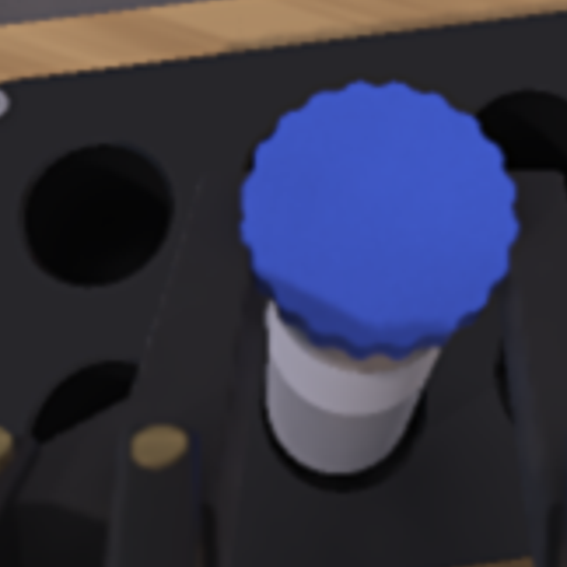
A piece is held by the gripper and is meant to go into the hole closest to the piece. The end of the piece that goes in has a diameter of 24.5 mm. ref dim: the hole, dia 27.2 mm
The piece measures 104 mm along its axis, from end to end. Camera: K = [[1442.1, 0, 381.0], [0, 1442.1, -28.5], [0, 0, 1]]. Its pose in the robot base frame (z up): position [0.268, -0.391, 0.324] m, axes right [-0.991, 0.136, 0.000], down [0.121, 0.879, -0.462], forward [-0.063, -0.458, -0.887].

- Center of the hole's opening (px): (344, 405)
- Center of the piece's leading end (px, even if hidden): (338, 400)
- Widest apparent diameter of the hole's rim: 159 px
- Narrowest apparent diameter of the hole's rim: 154 px
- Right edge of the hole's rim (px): (421, 405)
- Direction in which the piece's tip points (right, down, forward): [-0.07, 0.47, 0.88]
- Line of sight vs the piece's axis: 12 degrees
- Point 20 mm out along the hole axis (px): (341, 381)
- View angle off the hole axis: 11 degrees
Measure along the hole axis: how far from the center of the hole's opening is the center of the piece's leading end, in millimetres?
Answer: Hard to tell from nearly end-on: probably 0 to 21 mm. A look from the side would settle it.
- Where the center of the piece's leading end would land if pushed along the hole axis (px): (339, 402)
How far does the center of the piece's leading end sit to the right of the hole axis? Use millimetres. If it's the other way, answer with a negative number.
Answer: -0.9
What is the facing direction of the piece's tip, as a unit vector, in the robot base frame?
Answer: [0.07, 0.00, -1.00]
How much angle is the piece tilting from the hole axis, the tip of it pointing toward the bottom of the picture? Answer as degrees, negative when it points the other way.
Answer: 0
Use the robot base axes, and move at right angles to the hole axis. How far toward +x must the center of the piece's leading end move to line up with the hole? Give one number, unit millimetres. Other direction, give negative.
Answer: -0.8
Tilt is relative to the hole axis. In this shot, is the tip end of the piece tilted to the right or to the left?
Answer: It's tilted to the left.
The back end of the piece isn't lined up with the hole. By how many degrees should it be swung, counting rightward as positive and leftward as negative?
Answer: -4°
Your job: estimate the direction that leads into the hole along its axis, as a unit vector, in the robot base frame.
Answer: [0.00, 0.00, -1.00]
